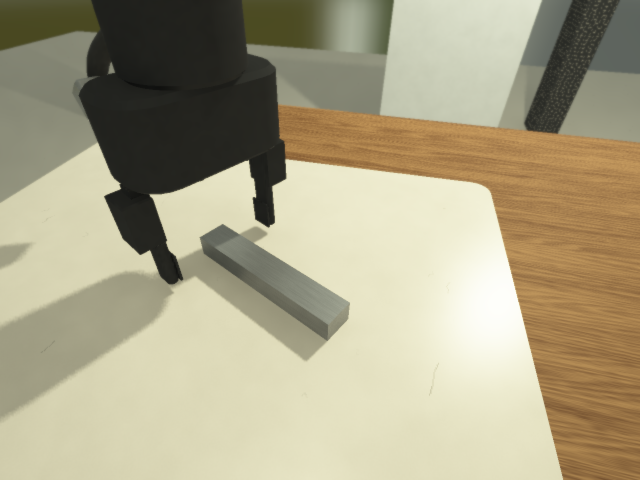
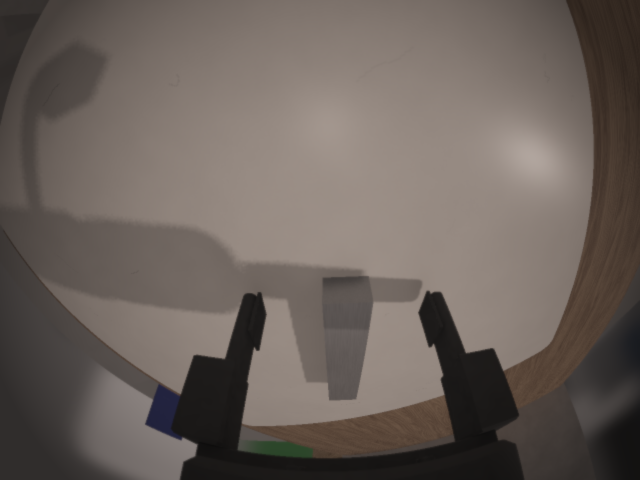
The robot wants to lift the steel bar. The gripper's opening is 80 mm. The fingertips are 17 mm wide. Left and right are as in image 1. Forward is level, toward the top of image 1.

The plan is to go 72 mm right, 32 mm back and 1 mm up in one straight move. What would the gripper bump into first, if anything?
Nothing
